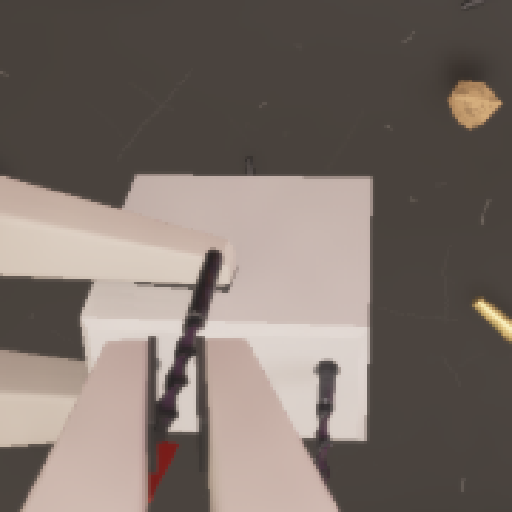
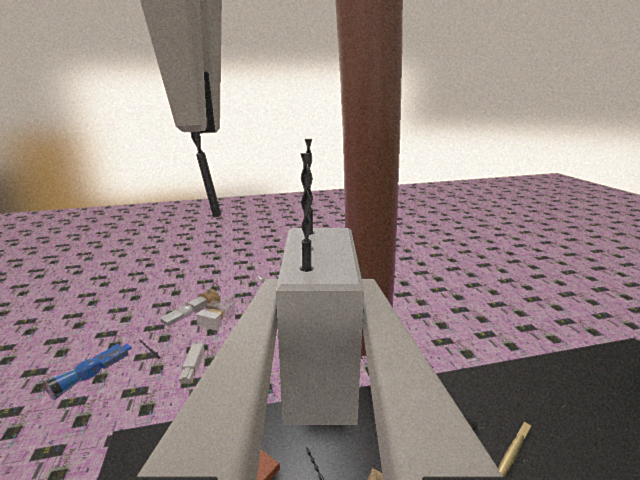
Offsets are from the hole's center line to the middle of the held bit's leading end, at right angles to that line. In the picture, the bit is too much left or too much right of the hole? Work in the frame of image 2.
Too much left
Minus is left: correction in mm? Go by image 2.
33.6 mm
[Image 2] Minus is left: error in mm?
-33.6 mm
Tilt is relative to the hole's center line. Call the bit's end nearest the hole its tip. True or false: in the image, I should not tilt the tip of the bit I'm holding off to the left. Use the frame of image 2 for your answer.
False
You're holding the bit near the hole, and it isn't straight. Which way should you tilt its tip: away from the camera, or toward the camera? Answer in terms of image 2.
away
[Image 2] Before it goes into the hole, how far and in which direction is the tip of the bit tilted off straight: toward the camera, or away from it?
2° toward the camera
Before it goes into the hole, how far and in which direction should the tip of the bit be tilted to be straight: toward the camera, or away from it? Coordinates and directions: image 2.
2° away from the camera
